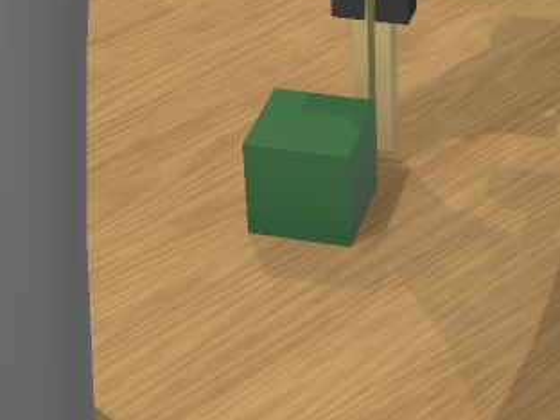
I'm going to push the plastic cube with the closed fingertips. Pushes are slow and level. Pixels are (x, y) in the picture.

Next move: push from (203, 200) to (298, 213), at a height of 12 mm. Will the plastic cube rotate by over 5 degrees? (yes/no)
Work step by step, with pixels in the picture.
In the picture, it goes mostly right.
The center of mass is at (312, 166). Projected to the push's height, it's at (313, 192).
The push's line passes below the center of mass.
Pushing right, below the center of mass, turns it counterclockwise.
Answer: yes
